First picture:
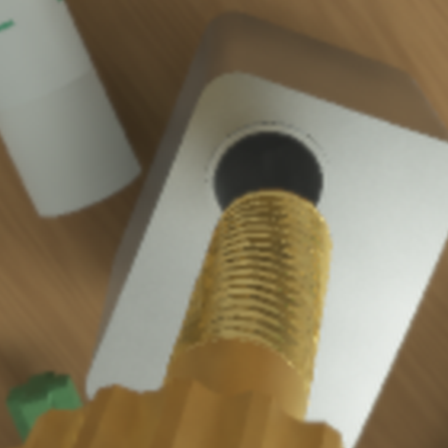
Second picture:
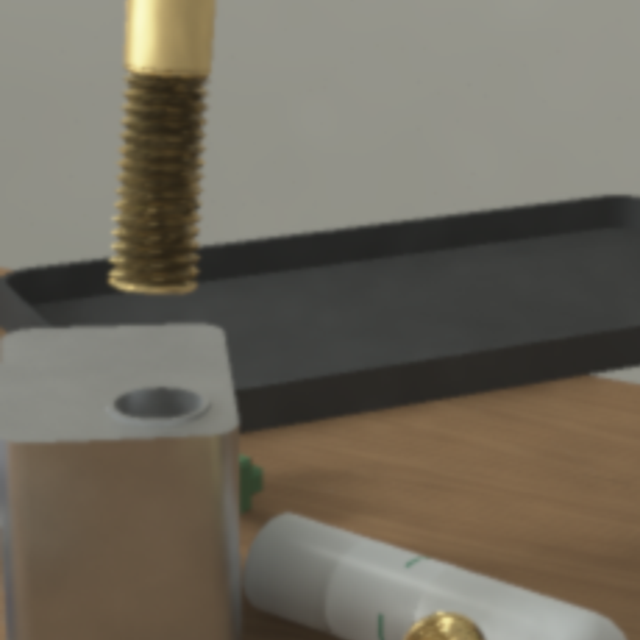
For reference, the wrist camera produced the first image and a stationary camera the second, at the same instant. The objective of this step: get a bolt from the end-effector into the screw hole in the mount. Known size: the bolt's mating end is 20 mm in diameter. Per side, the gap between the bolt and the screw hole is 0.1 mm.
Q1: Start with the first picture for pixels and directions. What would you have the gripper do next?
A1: Tilt the bolt's rear end 8° to the right and 6° toward the viewer, pivoting on its tip. Shift the bolt 1.8 mm toward the viewer. Then slide it straight in.
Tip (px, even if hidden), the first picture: (273, 240)
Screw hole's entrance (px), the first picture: (268, 183)
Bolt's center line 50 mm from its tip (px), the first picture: (235, 396)
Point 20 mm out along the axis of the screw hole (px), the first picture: (272, 215)
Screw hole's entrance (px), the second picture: (158, 403)
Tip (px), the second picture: (153, 286)
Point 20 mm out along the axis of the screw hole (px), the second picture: (157, 322)
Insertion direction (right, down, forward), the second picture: [-0.07, 0.94, 0.33]
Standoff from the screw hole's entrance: 28.2 mm
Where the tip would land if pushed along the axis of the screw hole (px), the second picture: (155, 400)
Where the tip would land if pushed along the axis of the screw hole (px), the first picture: (267, 192)

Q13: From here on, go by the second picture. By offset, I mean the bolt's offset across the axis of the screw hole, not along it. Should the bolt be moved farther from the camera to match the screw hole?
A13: No

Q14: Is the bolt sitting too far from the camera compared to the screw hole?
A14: Yes

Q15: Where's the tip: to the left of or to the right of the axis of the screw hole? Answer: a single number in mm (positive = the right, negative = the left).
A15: -0.6
